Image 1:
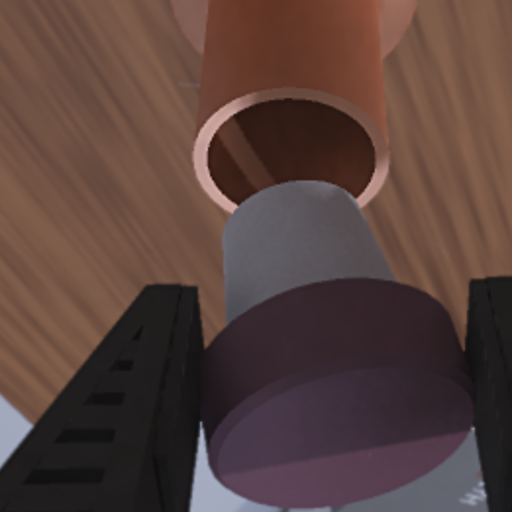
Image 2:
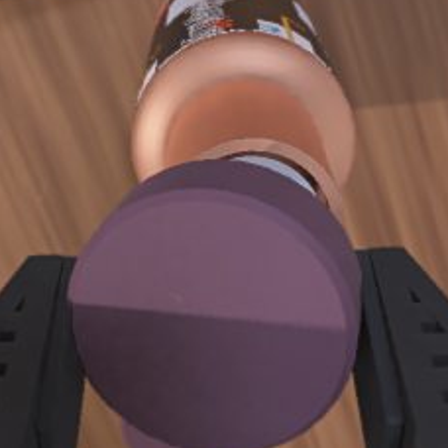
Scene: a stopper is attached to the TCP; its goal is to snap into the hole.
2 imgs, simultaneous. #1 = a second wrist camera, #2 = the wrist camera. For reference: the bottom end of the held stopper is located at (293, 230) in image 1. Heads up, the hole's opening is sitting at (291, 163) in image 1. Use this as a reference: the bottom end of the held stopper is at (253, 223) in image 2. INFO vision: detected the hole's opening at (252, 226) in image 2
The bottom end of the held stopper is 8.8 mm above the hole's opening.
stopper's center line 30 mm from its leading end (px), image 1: (342, 422)
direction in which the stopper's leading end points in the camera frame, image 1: [-0.20, -0.75, 0.63]
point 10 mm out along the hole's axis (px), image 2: (255, 254)
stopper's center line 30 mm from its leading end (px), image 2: (211, 320)
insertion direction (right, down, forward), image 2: [0.00, -0.37, 0.93]
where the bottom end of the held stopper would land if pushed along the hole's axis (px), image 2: (251, 200)
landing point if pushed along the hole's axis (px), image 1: (293, 183)
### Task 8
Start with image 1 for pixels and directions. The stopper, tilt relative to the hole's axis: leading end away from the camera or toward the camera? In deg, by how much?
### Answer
0 degrees
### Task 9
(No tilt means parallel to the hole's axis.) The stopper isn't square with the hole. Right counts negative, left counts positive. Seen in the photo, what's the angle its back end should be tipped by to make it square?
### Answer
11°
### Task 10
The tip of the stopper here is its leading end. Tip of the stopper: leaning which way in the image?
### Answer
Left
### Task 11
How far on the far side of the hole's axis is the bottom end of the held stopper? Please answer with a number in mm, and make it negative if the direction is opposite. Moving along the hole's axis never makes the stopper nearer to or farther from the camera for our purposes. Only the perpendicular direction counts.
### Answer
4
